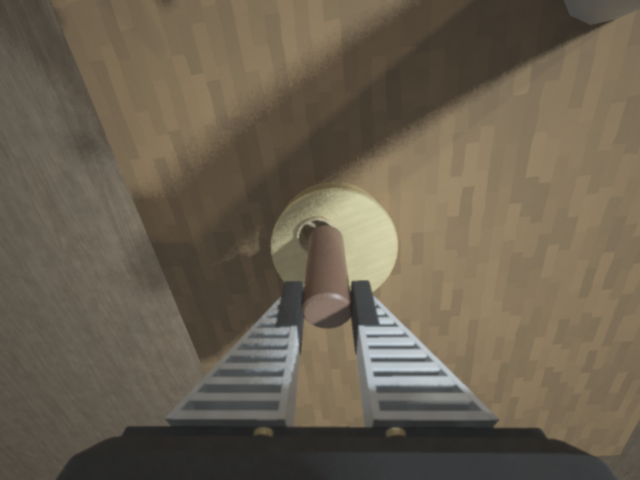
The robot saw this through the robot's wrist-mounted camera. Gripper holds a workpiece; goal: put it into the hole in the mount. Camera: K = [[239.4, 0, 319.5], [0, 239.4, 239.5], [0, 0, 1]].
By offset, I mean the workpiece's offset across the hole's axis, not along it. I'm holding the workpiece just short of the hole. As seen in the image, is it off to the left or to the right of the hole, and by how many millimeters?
To the right, 6 mm
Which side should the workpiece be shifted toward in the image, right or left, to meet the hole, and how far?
Left, 6 mm
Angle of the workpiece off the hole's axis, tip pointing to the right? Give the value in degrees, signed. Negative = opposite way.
-1
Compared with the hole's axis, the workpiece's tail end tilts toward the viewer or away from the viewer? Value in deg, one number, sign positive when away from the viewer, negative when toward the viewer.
10
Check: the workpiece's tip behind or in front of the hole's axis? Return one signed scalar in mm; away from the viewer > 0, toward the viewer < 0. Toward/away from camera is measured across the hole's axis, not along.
0
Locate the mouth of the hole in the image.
(317,237)
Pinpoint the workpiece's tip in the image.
(326,239)
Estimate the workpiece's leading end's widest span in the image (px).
31
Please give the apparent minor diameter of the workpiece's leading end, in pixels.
26
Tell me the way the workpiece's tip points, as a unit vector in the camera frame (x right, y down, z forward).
[0.01, -0.53, 0.85]
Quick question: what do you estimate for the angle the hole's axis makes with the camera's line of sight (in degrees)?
21
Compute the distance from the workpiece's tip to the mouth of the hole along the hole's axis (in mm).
4
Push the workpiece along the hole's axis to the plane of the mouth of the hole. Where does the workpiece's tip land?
(326,237)
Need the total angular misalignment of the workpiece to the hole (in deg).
10
